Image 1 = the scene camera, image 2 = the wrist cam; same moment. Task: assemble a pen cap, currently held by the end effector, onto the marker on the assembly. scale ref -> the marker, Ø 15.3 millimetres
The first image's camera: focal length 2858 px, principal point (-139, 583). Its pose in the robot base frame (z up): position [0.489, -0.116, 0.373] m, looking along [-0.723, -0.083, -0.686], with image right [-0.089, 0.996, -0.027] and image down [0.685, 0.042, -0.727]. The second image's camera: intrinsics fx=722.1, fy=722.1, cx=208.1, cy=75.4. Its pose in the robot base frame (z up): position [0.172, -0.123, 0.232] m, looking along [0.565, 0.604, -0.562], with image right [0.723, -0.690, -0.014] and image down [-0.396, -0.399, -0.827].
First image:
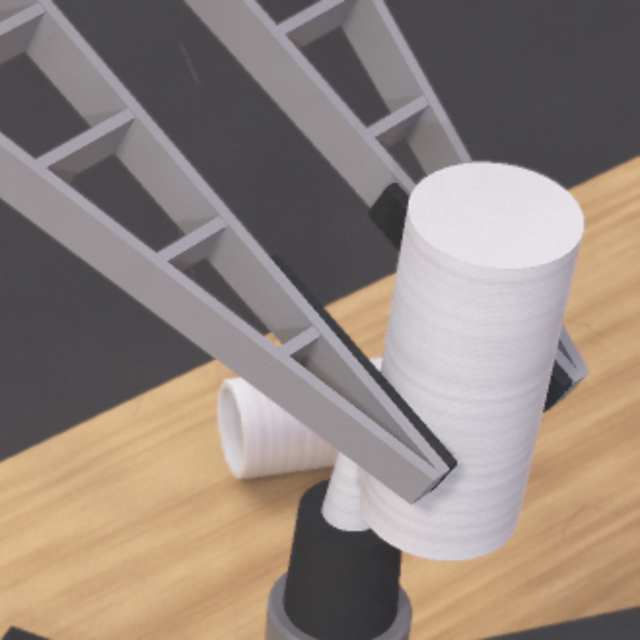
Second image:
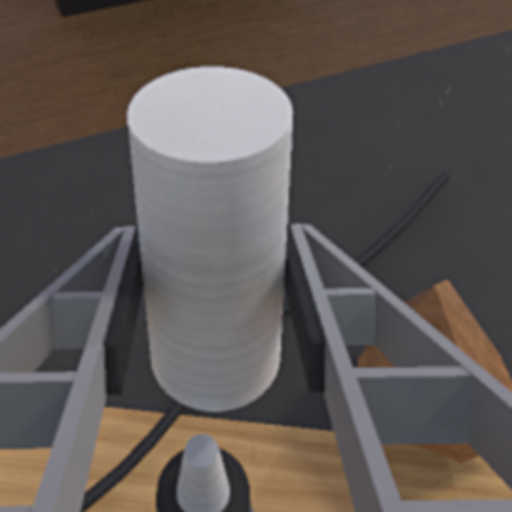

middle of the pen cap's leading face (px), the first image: (438, 507)
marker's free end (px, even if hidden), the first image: (359, 446)
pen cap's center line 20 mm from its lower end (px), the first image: (462, 385)
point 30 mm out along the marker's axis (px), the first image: (382, 257)
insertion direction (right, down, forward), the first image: [0.03, 0.73, 0.69]
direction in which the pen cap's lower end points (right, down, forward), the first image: [0.00, 0.71, 0.70]
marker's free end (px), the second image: (201, 450)
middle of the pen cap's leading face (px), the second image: (215, 353)
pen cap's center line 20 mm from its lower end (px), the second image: (213, 260)
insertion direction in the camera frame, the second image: [0.01, 0.83, 0.56]
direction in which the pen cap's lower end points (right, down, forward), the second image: [0.02, 0.85, 0.53]
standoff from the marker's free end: 0.5 mm
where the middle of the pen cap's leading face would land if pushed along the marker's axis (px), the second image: (215, 355)
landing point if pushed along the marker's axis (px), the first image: (438, 510)
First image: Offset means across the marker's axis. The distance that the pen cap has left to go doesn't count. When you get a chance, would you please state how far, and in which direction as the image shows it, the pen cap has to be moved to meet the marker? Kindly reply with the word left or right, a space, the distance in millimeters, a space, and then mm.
left 10.7 mm
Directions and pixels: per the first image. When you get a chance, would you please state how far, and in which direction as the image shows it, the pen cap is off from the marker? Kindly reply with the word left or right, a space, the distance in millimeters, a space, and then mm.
right 10.7 mm
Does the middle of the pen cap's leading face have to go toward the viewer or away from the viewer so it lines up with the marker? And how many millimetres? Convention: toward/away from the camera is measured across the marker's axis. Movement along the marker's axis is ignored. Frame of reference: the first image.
10.3 mm away
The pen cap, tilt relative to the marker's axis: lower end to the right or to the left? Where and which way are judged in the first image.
left
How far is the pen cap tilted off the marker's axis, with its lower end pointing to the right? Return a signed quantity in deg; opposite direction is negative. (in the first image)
-2
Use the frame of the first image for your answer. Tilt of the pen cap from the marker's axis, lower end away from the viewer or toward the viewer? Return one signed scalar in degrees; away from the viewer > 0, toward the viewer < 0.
1
